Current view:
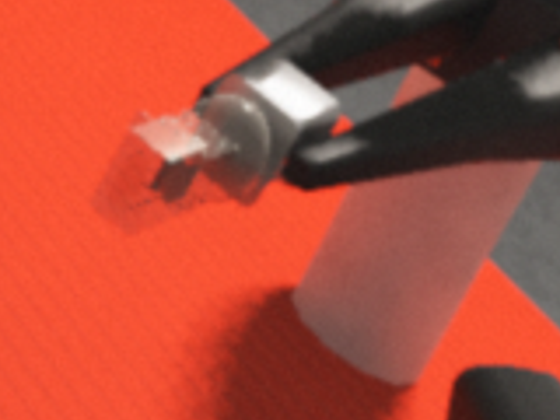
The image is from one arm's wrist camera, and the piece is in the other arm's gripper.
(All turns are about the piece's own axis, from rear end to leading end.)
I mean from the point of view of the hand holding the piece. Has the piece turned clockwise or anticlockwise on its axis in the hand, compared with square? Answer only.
Anticlockwise
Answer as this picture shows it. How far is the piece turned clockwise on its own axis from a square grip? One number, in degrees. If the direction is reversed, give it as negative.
+4.1
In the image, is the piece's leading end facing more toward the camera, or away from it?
Toward
